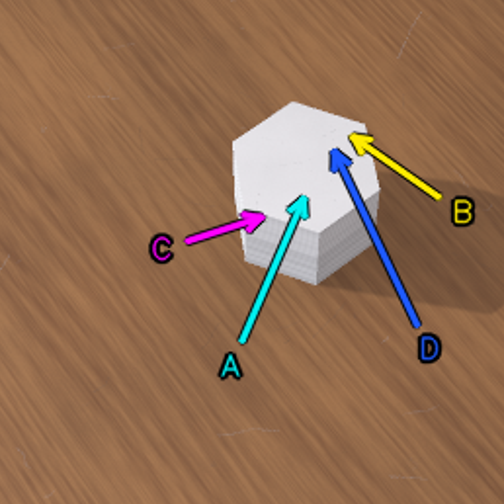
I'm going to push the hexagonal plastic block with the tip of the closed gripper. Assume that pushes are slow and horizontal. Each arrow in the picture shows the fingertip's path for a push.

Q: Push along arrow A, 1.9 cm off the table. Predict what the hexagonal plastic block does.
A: It slides along with almost no turn.

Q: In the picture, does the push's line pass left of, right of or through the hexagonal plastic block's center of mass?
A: Through it

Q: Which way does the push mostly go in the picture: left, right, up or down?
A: up

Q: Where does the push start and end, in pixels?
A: From (242, 340) to (303, 199)
